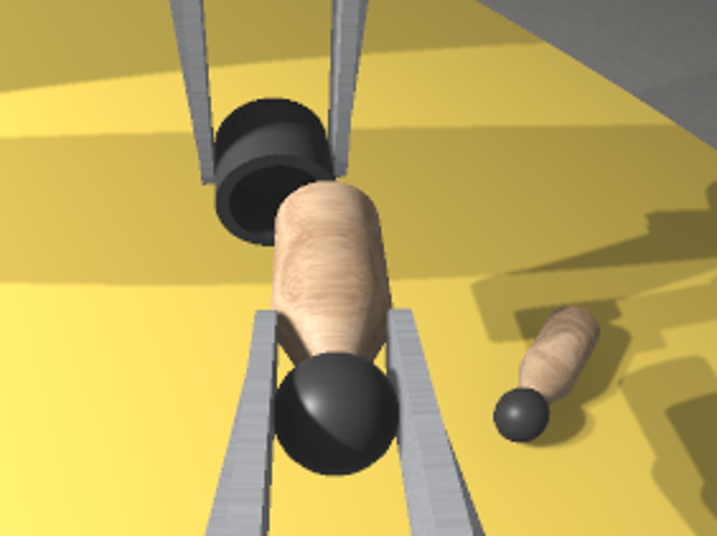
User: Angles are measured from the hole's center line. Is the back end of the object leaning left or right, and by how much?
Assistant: Left, 5°

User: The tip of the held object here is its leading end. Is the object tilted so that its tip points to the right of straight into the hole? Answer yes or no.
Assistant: yes

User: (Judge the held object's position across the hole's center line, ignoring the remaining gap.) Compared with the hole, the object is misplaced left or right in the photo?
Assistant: Right

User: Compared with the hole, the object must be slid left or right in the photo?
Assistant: Left

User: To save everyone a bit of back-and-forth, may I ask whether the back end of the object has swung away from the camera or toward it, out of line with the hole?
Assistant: Toward

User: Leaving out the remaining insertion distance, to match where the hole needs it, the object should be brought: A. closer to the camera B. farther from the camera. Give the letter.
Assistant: B
